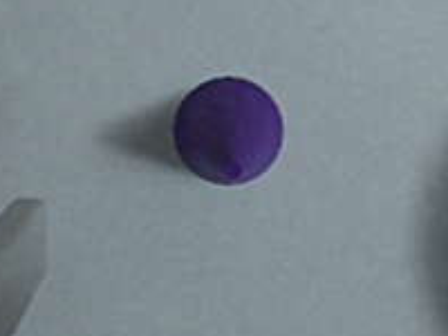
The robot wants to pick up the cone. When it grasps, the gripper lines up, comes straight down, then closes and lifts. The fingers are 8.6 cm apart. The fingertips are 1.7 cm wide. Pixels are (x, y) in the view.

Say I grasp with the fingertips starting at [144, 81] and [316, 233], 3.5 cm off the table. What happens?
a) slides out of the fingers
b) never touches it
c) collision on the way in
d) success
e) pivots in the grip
d
